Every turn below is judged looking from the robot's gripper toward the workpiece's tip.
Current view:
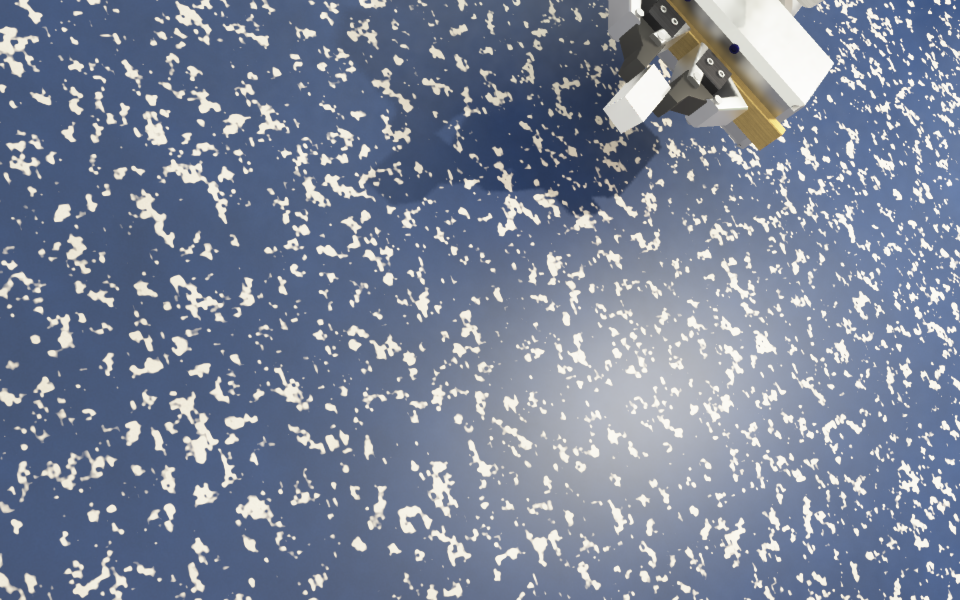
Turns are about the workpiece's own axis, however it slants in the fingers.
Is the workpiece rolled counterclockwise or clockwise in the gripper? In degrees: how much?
Counterclockwise, 7°
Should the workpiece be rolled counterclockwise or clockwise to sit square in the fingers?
Clockwise
